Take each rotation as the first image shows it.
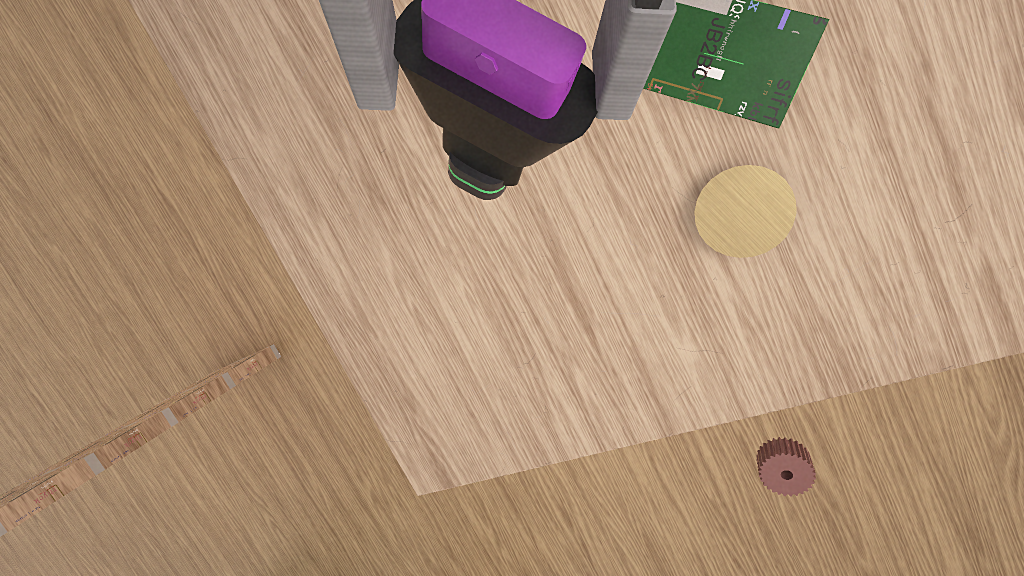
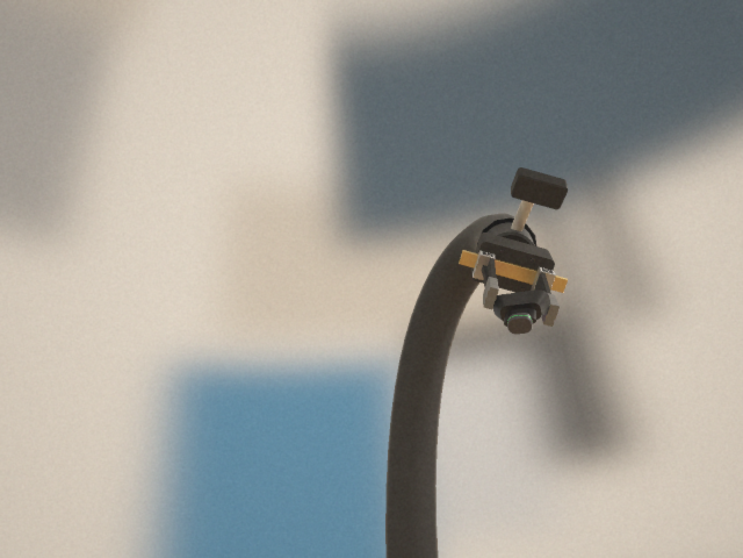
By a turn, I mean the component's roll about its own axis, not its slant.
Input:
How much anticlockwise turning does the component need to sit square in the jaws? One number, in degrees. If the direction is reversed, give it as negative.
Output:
26.4

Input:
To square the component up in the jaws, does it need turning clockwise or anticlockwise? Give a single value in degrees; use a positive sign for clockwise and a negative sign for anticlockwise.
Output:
-26.4

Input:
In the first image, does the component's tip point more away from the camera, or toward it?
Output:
away
